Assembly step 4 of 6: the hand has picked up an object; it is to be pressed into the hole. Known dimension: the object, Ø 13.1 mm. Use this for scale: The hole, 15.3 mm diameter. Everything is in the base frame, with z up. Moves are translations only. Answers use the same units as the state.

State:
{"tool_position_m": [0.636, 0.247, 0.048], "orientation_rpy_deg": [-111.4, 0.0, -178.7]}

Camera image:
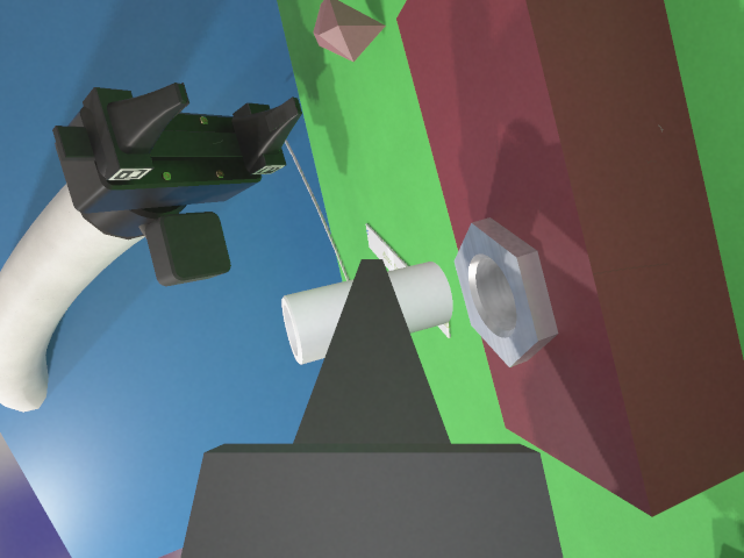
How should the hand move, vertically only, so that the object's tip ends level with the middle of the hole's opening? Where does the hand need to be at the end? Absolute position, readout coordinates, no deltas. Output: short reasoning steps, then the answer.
Now at [0.636, 0.247, 0.048]
Move by [0.000, 0.000, -0.009]
x: 0.636 + 0.000 = 0.636
y: 0.247 + 0.000 = 0.247
z: 0.048 - 0.009 = 0.039
=> [0.636, 0.247, 0.039]
